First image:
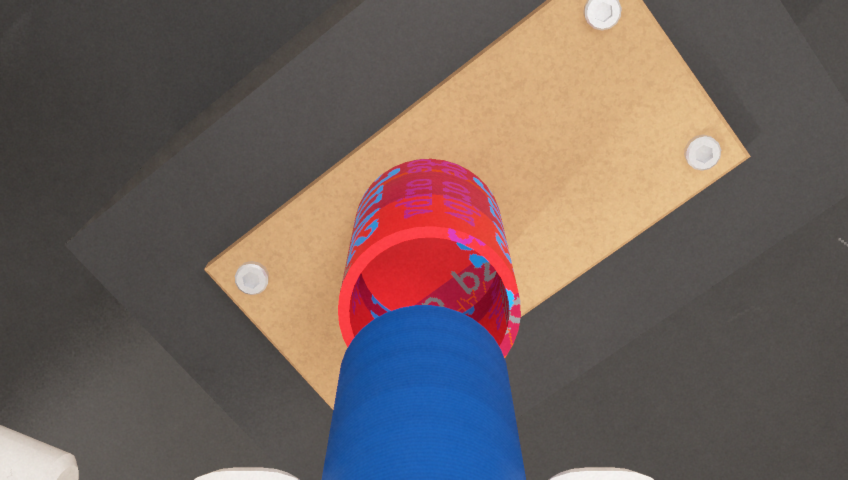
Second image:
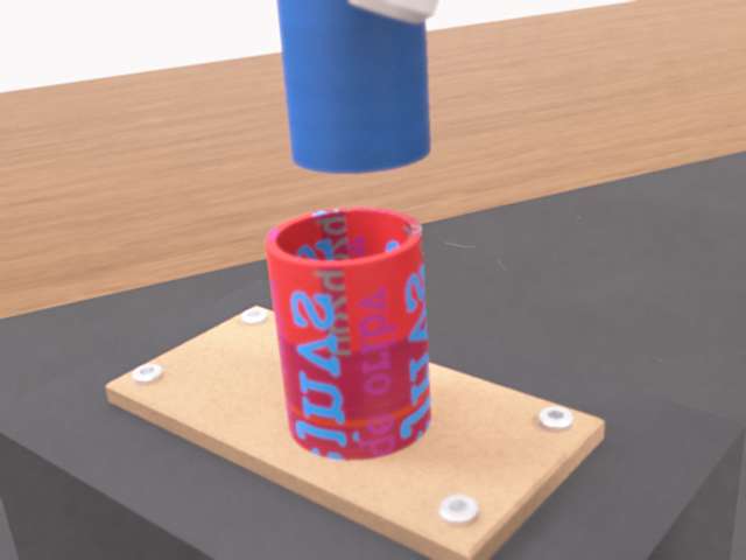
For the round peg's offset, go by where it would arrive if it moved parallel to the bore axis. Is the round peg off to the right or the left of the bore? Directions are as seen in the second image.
It's off to the right.
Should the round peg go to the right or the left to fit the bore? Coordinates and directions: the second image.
It should go to the left.
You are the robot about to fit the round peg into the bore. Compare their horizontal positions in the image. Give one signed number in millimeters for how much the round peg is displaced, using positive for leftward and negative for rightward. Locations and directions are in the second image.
-3.5 mm
